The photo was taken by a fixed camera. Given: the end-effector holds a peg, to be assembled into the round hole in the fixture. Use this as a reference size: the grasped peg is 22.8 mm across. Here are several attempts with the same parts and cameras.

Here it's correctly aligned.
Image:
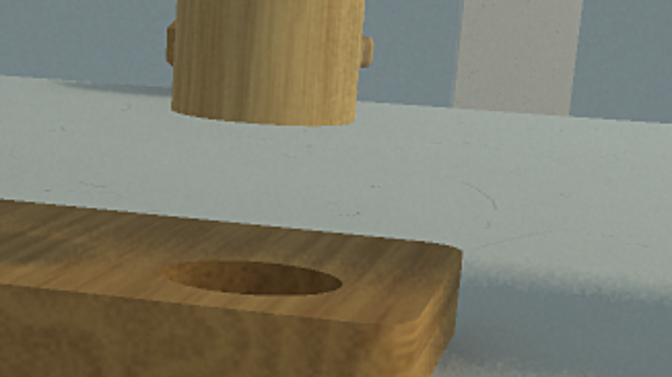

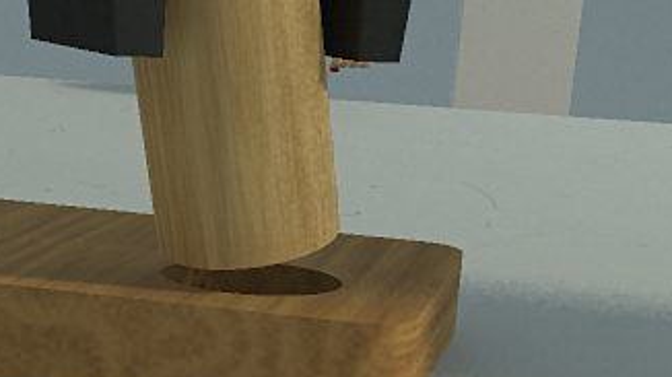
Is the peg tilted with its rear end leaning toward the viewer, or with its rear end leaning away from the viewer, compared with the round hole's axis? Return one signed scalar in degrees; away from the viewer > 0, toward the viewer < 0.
-11
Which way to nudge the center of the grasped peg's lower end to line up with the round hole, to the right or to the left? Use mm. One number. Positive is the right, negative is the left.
0.7

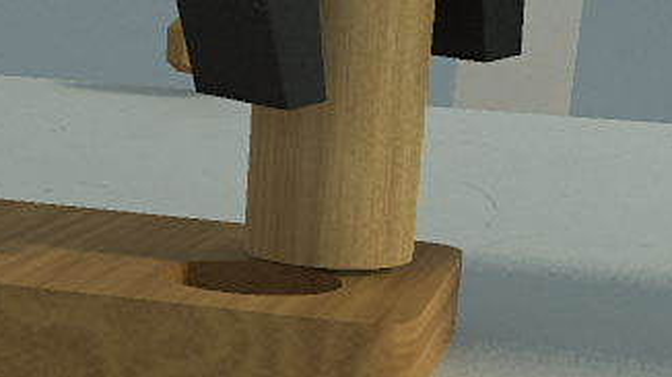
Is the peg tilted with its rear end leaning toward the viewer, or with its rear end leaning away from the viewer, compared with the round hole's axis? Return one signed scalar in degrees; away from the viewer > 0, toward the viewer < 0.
-1
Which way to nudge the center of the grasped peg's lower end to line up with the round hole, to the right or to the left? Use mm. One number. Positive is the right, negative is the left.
-9.7

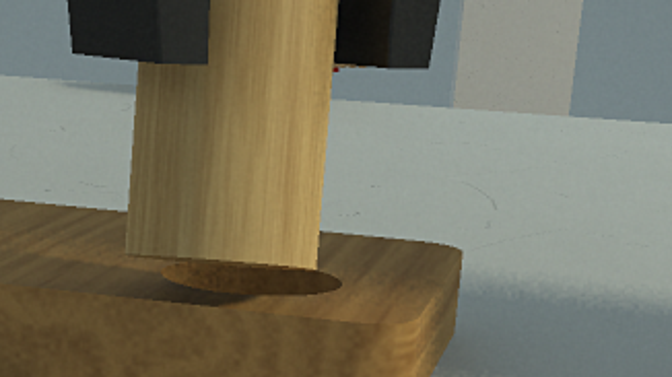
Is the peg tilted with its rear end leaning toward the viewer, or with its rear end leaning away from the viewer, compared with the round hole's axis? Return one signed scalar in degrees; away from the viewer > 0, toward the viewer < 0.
12
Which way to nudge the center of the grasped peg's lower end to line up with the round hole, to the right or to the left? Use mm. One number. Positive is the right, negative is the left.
4.0

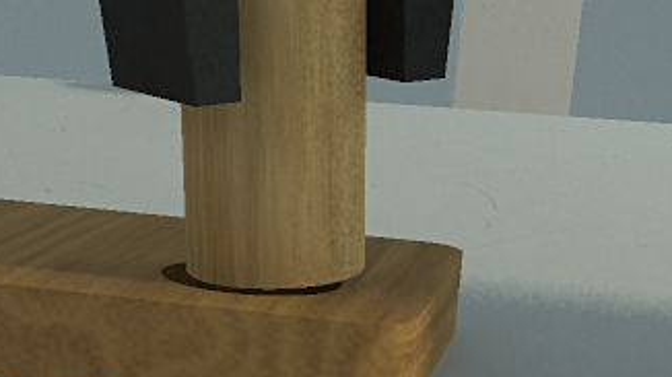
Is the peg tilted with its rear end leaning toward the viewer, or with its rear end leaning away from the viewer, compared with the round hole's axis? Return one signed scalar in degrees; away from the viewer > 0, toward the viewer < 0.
-3
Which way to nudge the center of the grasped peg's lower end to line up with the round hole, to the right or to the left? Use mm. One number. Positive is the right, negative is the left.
-3.0

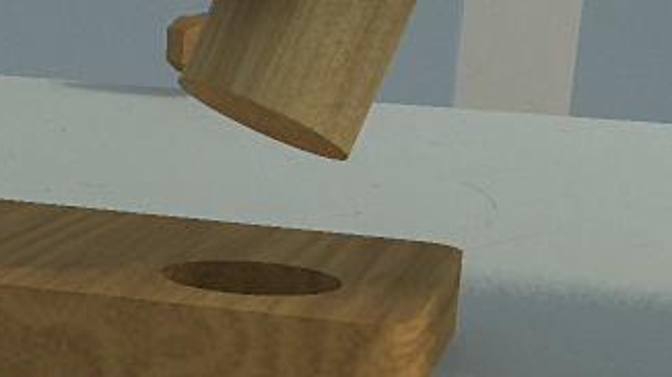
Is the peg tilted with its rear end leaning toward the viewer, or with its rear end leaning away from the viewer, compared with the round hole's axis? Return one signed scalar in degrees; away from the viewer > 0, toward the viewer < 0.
14
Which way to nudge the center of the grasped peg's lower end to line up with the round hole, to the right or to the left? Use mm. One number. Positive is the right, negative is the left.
0.0

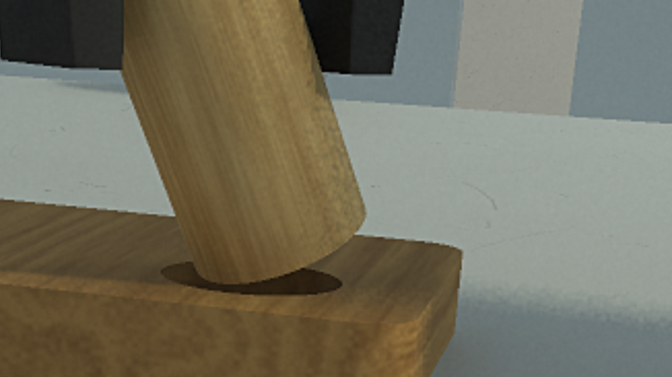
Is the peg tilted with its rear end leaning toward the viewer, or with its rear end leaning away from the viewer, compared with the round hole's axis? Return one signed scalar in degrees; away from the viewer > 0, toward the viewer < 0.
-15
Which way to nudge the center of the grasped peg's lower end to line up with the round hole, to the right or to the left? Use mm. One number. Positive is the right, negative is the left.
-3.3
